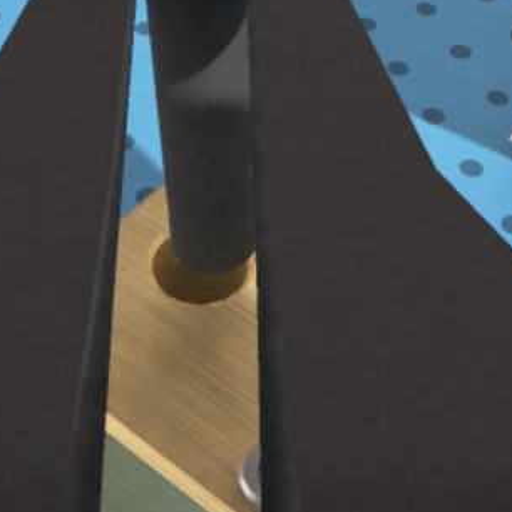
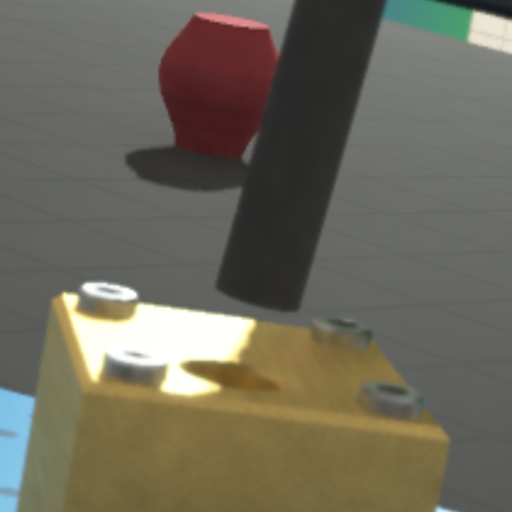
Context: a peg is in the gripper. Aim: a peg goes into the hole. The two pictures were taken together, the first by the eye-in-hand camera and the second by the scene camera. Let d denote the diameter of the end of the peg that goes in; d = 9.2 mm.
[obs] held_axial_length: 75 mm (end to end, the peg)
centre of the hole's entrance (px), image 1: (200, 261)
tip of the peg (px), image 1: (214, 236)
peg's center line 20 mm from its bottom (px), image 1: (205, 106)
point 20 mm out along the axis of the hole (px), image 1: (204, 130)
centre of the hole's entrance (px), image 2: (233, 374)
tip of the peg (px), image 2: (257, 297)
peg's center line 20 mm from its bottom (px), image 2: (308, 114)
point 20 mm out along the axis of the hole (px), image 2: (267, 187)
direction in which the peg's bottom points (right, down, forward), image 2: [-0.27, 0.95, 0.15]
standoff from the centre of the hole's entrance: 7.8 mm
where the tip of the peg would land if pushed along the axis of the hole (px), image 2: (244, 368)
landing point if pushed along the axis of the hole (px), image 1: (212, 285)
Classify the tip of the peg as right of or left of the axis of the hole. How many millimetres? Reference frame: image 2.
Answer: 1.0 mm right
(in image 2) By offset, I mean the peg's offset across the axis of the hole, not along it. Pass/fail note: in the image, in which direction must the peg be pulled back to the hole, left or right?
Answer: Left
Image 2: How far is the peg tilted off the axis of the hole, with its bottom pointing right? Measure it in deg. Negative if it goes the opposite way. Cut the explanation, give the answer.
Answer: -5
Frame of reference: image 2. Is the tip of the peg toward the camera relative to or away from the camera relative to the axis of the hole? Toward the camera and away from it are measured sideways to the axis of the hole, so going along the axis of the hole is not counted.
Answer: away
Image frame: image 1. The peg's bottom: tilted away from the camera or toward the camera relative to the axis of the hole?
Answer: away
